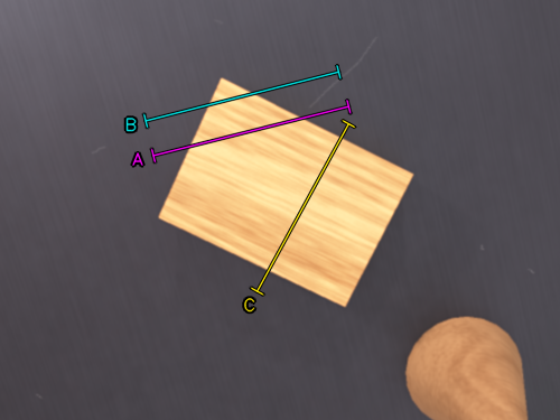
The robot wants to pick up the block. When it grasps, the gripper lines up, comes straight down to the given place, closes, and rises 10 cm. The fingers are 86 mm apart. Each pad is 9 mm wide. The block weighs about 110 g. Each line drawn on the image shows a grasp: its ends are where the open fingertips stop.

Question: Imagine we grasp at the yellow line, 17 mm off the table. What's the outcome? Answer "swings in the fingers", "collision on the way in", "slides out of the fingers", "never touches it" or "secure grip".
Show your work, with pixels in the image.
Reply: Open fingertips: (257, 291) and (348, 123)
Way in: clear.
The fingers overlap it by 17 mm from their tips.
Width at the pads: 62 mm
Once gripped, the pads press on it head-on.
Weight: about 110 g
Center of mass: (287, 192), 9 mm horizontally from the middle of where it's gripped
The pads can hold that.
Answer: secure grip
